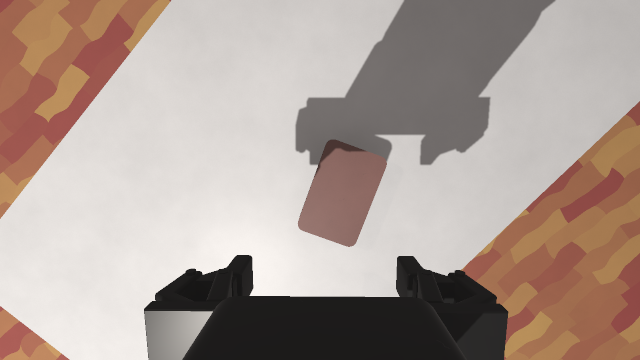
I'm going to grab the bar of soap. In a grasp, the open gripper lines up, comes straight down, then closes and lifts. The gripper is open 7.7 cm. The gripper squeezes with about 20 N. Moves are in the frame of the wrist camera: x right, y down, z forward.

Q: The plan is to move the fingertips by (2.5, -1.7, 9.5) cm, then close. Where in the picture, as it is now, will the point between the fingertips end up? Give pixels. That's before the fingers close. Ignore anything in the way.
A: (352, 218)

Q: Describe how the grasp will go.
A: A finger hits the bar of soap on the way in.

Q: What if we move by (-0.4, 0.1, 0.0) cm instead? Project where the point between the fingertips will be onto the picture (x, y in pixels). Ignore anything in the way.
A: (316, 274)

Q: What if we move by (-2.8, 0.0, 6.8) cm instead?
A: (286, 244)

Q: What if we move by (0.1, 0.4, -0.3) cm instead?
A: (327, 283)

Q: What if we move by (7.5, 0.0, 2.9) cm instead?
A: (441, 258)
